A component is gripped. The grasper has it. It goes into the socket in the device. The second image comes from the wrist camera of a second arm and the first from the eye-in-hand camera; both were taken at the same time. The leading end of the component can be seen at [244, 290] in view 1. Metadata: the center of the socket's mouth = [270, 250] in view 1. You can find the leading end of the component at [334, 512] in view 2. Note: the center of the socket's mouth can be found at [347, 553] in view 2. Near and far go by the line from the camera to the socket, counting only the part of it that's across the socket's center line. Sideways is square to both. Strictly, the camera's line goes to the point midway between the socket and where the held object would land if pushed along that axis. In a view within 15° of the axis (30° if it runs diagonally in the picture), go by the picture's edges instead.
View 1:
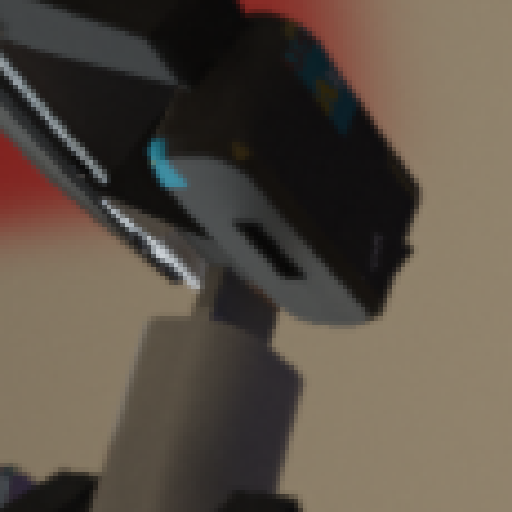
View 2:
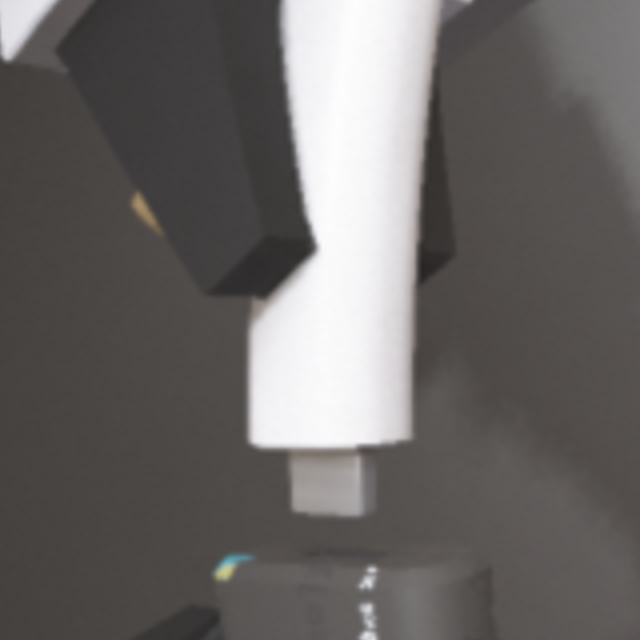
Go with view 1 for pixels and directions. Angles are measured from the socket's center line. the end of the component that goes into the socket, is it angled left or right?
left

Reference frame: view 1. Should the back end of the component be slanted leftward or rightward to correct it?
It should be slanted leftward.
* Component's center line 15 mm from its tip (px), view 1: [203, 432]
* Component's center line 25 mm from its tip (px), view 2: [334, 259]
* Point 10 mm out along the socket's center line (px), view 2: [339, 455]
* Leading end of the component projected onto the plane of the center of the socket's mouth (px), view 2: [338, 556]
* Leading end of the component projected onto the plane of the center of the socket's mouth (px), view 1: [258, 251]
